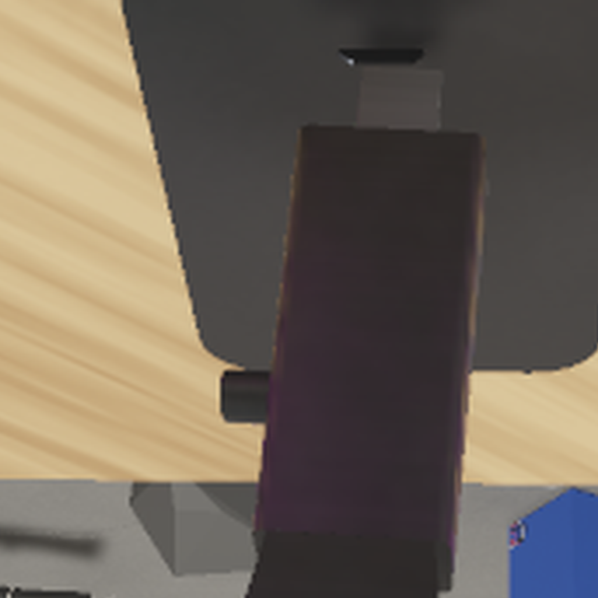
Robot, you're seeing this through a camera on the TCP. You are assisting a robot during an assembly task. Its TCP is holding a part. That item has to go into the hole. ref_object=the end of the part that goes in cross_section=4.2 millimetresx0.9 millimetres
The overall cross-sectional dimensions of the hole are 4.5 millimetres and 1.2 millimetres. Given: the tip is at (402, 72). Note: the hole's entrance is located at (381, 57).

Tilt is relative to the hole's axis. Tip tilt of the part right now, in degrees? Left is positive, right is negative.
-3°
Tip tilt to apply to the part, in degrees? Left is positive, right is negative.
+3°
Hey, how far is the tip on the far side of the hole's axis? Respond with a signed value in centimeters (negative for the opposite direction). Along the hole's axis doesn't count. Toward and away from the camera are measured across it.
0.03
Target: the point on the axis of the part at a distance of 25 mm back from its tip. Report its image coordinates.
(357, 530)
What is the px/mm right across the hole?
18.9
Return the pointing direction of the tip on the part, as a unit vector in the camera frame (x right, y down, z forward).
[0.08, -0.76, 0.64]
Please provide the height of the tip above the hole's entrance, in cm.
0.08 cm
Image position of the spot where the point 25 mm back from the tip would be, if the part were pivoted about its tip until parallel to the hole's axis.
(388, 532)
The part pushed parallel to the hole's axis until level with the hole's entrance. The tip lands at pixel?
(403, 61)
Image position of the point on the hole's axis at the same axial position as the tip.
(380, 69)
